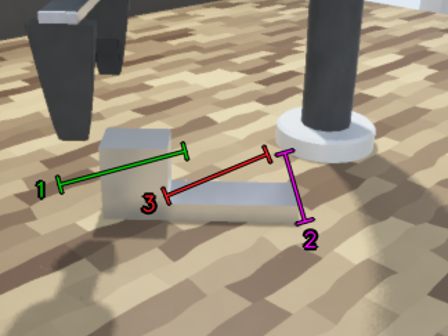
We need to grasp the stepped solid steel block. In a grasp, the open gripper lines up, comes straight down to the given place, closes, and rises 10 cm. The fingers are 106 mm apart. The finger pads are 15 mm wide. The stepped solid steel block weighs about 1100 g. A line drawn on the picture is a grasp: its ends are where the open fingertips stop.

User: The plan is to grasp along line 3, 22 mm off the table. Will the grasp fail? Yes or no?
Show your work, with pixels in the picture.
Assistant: Open fingertips: (166, 196) and (267, 154)
Way in: a finger hits the stepped solid steel block at (160, 149).
Answer: Yes
